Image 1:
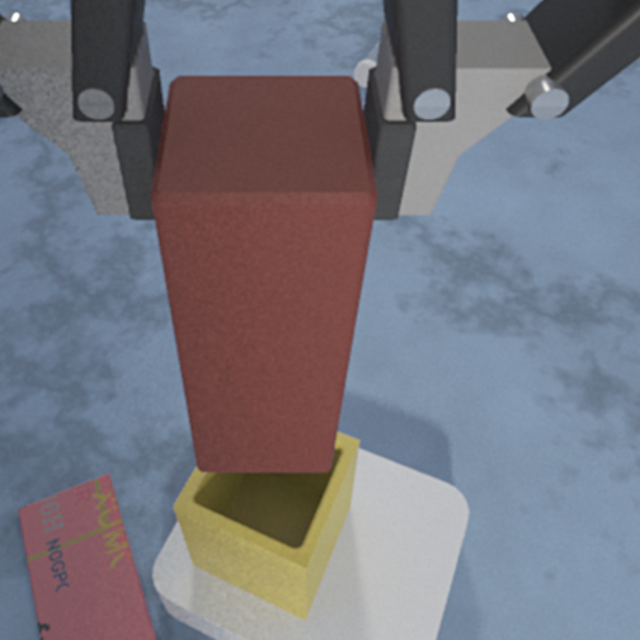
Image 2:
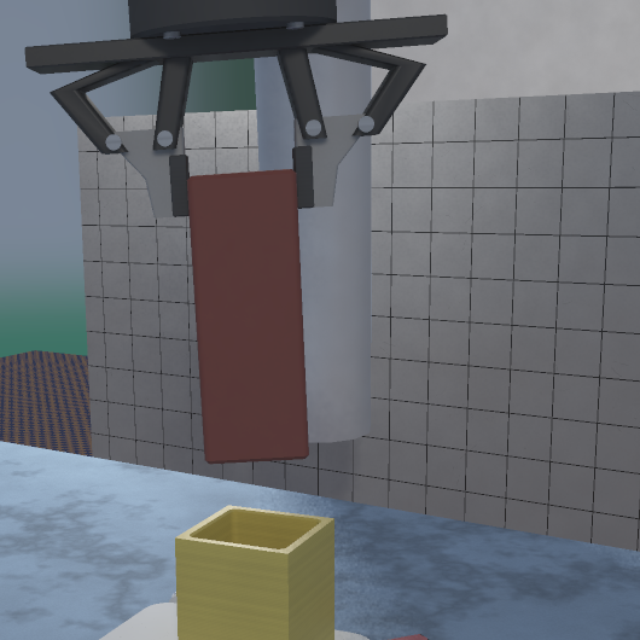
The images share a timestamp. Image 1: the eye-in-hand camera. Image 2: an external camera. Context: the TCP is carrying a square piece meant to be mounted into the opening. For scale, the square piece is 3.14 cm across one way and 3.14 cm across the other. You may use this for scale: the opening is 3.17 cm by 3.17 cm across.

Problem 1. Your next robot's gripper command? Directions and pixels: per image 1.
Tilt the square piece's top 2.2 degrees left, pivoting on its tip. Twist it 25.3 degrees clockwise, as seen from its top. Shift the square piece 2.5 mm towards the camera. Then guide it straight in.
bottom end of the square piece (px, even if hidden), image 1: (264, 414)
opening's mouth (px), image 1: (269, 472)
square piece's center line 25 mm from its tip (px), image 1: (264, 356)
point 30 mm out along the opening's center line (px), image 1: (265, 414)
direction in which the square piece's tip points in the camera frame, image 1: [0.00, 0.66, 0.75]
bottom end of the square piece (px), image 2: (256, 450)
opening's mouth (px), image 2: (256, 528)
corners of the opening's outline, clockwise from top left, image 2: (189, 536), (232, 508), (321, 520), (282, 549)
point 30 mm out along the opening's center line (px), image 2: (254, 436)
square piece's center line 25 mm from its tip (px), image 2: (252, 371)
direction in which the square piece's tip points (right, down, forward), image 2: [0.07, 0.98, 0.21]
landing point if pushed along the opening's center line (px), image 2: (257, 530)
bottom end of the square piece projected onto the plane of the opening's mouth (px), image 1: (267, 463)
